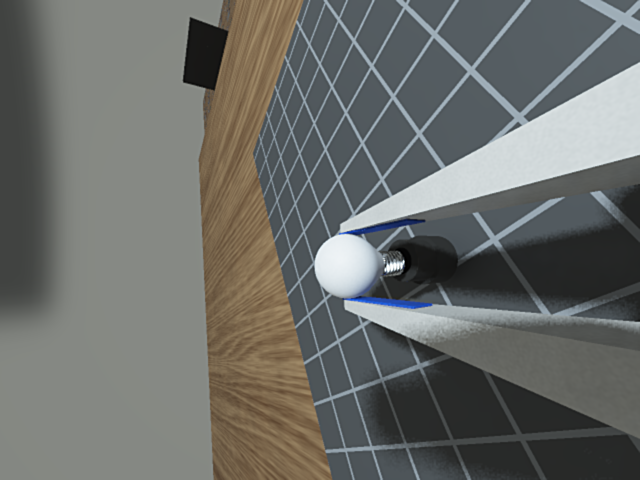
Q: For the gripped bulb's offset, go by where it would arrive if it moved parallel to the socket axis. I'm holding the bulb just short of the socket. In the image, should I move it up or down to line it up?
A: up
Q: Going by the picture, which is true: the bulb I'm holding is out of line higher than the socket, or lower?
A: lower
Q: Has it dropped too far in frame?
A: Yes
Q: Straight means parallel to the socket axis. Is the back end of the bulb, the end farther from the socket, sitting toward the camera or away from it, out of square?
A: Away from it
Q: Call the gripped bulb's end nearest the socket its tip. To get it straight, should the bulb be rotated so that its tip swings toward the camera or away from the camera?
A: Away from the camera
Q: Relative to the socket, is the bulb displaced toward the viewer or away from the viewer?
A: Toward the viewer
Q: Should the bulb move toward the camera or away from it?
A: away
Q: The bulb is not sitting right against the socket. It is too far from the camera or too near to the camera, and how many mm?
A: Too near to the camera, by 1.8 mm.
